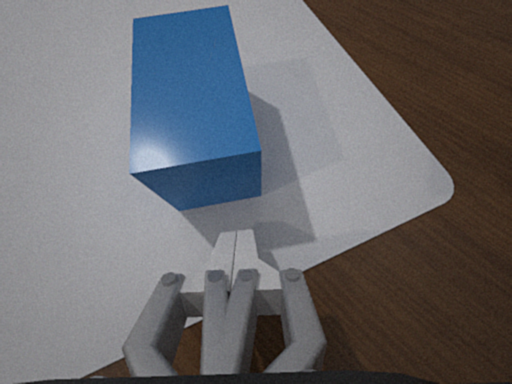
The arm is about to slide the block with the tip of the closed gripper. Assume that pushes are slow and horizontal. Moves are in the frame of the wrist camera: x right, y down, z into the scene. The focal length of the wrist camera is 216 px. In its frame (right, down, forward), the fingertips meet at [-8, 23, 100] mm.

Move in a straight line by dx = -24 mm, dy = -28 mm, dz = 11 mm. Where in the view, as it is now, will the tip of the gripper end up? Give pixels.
[193, 182]

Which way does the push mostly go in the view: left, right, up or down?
up

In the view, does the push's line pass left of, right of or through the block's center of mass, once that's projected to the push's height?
Left of it

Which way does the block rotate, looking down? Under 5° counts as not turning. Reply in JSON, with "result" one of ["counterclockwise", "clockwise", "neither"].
{"result": "clockwise"}

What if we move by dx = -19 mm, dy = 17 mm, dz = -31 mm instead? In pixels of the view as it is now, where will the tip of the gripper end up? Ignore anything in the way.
[169, 317]
